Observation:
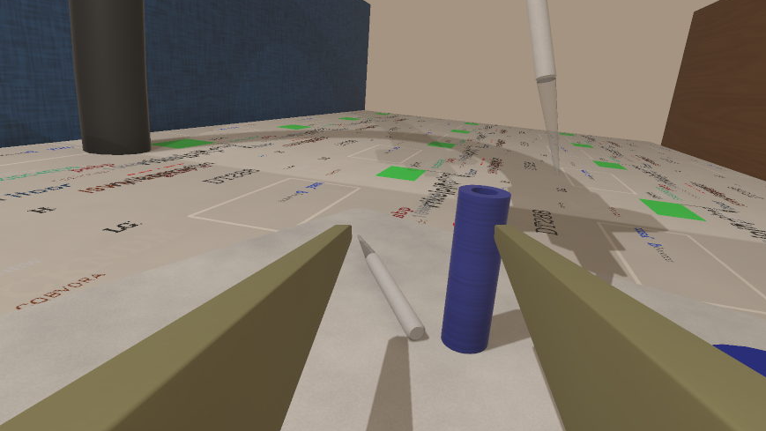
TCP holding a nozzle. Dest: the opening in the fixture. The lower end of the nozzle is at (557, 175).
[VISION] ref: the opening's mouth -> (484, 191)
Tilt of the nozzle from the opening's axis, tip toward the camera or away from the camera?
Toward
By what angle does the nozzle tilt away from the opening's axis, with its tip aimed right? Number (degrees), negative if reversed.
16
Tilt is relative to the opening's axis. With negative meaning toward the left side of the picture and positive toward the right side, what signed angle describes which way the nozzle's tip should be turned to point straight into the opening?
-16°
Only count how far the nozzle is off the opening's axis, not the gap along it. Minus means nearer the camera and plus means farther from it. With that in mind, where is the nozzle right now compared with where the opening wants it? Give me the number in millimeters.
+14.3 mm
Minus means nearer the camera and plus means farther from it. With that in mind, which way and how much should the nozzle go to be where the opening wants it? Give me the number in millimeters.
-14.3 mm
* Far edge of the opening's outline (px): (486, 188)
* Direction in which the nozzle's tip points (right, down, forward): [0.12, 0.99, 0.01]
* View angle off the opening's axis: 77°
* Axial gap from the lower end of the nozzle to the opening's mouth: 7.8 mm
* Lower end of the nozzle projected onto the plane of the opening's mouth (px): (554, 193)
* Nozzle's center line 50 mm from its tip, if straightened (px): (581, 47)
